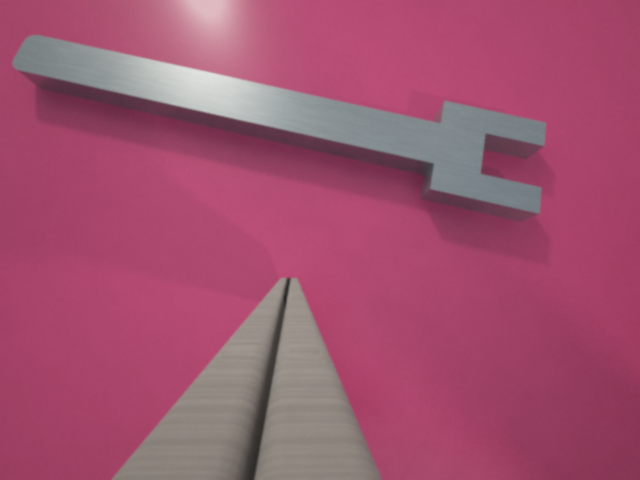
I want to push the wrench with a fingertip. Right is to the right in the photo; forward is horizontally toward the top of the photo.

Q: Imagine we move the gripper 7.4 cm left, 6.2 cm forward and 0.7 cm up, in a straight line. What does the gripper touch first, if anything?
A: Nothing

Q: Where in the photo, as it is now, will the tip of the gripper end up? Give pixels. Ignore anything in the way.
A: [125, 153]

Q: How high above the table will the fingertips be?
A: 1.5 cm

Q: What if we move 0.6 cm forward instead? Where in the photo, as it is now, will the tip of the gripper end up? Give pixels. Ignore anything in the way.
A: [289, 282]

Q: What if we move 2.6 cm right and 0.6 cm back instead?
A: [350, 310]

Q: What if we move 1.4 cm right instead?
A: [322, 296]
